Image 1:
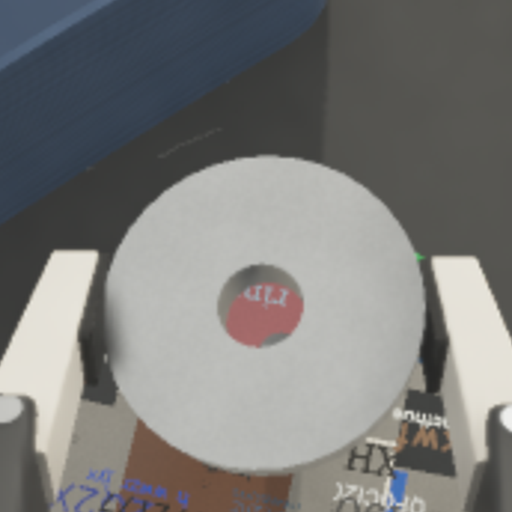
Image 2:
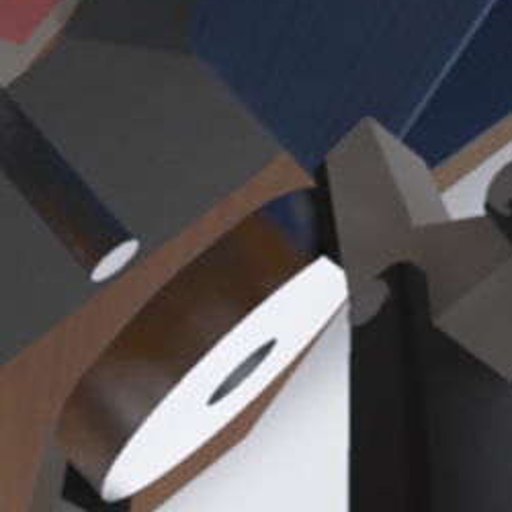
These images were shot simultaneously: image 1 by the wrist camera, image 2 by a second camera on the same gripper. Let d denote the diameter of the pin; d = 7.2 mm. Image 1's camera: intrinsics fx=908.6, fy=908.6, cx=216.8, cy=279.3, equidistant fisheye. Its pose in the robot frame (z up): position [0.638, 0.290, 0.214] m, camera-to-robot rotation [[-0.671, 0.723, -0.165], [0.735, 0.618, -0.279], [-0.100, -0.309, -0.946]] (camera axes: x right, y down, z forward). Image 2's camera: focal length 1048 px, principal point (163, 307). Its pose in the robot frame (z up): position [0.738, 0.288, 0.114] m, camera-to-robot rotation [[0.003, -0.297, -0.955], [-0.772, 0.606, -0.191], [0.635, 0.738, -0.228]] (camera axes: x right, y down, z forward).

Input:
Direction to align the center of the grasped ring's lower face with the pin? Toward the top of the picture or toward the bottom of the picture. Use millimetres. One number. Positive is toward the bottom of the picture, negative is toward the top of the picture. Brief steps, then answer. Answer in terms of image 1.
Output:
Leading end at (267, 322), pin at (281, 354)
Gap along the axis ≈ 12.1 mm
Pushed straight on, it lands at (270, 342)
Its miss has a component of 12.7 px toward the top of the picture
Scale that way ≈ 6.22 px/mm
Offset = 12.7 / 6.22 = 2.0 mm
Answer: +2.0
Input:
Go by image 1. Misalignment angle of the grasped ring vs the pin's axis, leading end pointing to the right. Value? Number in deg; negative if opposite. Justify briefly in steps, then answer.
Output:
Leading end at (267, 322)
10 mm back along its center line: (258, 302)
If it were straight, that would be at (263, 302)
The difference has a component of 4.6 px to the left
At about 7.5 px/mm, that's 4.6 / 7.5 = 0.6 mm
Its tail end leans asin(0.6 / 10) = 3° that way, so its leading end points to the right
Answer: +3
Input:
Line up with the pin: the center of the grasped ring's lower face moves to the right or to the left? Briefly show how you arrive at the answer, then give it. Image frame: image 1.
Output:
Leading end at (267, 322), pin at (281, 354)
Gap along the axis ≈ 12.1 mm
Pushed straight on, it lands at (270, 342)
Its miss has a component of 10.0 px to the left
Scale that way ≈ 6.4 px/mm
Offset = 10.0 / 6.4 = 1.6 mm
Answer: right
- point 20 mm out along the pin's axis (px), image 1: (276, 320)
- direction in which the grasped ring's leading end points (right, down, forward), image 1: [0.16, 0.31, 0.94]
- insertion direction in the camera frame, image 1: [0.10, 0.31, 0.95]
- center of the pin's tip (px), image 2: (115, 260)
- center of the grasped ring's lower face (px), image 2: (193, 322)
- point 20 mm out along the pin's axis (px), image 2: (220, 383)
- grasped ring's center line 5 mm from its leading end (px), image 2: (221, 351)
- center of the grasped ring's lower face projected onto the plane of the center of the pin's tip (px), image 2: (131, 249)
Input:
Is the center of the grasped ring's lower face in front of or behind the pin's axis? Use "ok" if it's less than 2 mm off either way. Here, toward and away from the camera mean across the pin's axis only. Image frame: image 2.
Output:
ok
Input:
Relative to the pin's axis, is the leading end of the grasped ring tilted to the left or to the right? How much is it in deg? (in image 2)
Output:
left, 3 deg
